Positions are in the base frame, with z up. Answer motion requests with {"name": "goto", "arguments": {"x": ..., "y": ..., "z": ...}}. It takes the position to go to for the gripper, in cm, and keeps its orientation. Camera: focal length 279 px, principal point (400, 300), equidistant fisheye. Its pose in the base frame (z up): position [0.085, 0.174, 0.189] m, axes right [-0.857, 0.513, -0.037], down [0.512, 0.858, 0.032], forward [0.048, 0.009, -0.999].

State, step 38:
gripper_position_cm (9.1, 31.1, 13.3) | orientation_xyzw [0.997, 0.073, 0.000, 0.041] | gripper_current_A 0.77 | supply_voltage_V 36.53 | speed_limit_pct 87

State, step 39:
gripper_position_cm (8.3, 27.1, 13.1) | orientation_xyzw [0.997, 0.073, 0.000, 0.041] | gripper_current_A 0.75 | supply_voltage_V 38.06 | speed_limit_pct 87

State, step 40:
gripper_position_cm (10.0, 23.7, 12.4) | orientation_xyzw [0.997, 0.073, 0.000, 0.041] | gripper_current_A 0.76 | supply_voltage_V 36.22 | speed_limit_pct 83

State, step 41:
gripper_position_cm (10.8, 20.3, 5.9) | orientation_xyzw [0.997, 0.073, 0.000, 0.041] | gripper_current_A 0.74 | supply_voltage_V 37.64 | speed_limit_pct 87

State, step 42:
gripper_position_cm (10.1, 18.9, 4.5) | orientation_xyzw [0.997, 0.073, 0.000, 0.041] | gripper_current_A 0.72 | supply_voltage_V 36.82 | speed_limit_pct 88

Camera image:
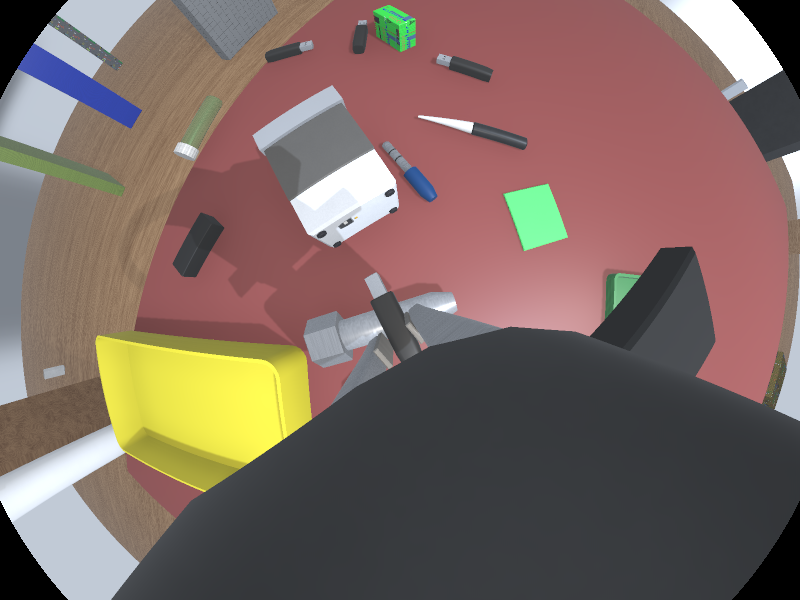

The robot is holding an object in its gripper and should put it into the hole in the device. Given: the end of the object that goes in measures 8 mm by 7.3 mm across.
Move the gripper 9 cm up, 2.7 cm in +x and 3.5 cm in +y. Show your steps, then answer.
Now at (10.1, 18.9, 4.5)
Move by (2.7, 3.5, 9.0)
x: 10.1 + 2.7 = 12.8
y: 18.9 + 3.5 = 22.4
z: 4.5 + 9.0 = 13.5
Final answer: {"name": "goto", "arguments": {"x": 12.8, "y": 22.4, "z": 13.5}}
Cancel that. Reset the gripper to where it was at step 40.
{"name": "goto", "arguments": {"x": 10.0, "y": 23.7, "z": 12.4}}
